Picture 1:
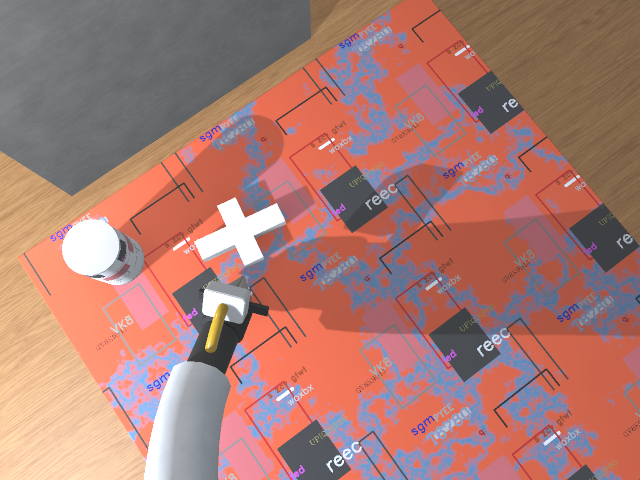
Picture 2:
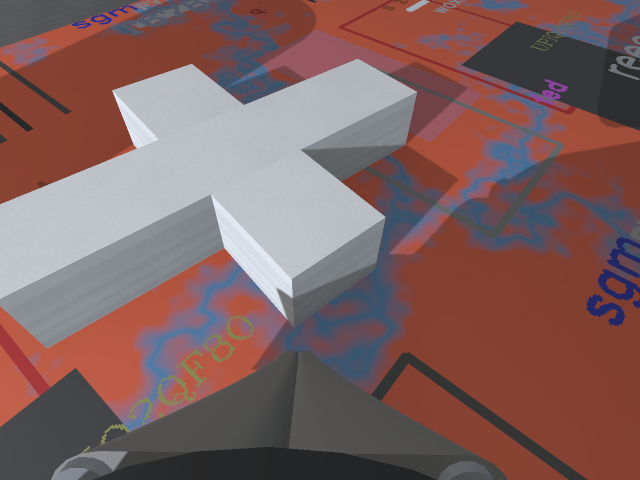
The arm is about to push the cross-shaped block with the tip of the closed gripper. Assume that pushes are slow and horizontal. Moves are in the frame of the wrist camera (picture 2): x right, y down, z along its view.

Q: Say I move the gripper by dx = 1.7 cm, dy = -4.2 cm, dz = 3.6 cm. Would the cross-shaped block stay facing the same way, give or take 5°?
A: No

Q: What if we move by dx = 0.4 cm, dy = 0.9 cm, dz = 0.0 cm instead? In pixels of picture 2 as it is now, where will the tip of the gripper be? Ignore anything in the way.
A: (317, 422)

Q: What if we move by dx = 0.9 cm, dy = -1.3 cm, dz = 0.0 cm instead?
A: (339, 321)
